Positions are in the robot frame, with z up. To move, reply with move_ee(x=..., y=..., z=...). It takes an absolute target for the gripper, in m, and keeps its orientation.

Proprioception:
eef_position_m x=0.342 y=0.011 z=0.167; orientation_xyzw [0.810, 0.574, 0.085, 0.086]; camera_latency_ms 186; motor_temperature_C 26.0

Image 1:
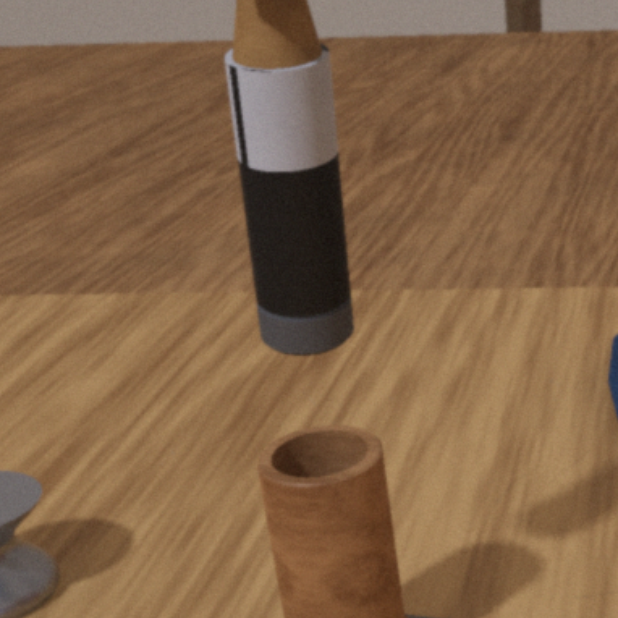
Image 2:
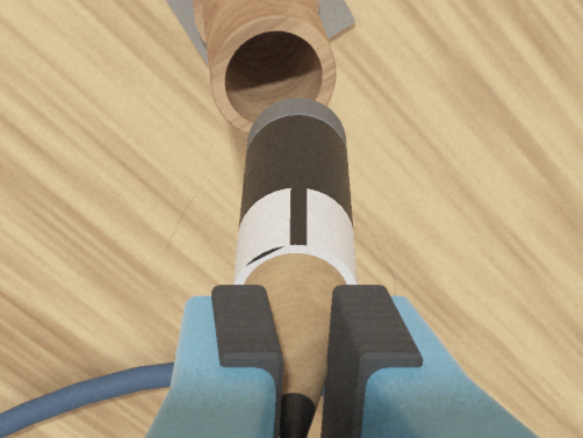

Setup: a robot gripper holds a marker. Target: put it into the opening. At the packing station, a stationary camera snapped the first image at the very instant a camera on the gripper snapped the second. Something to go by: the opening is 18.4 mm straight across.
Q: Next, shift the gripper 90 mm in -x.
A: move_ee(x=0.252, y=0.011, z=0.167)
